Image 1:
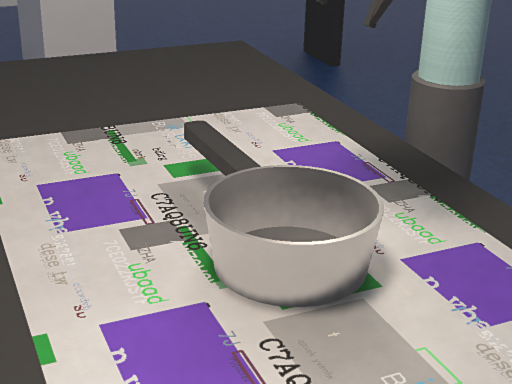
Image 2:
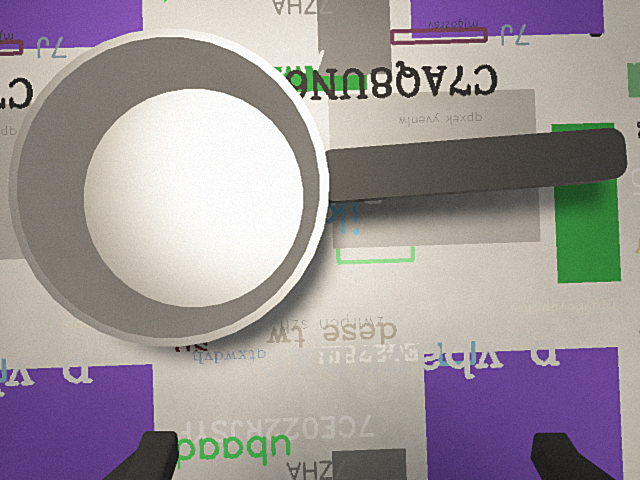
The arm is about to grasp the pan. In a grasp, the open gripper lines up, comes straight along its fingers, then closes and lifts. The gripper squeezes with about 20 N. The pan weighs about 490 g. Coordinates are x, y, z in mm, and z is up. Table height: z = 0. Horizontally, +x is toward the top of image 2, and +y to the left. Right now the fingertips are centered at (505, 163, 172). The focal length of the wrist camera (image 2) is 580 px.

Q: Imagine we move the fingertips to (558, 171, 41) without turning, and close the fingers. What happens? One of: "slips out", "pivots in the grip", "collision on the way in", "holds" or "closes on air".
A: pivots in the grip

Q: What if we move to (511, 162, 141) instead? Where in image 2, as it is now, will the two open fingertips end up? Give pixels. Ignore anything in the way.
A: (211, 381) and (492, 383)

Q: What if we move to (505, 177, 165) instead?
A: (121, 433) and (455, 435)
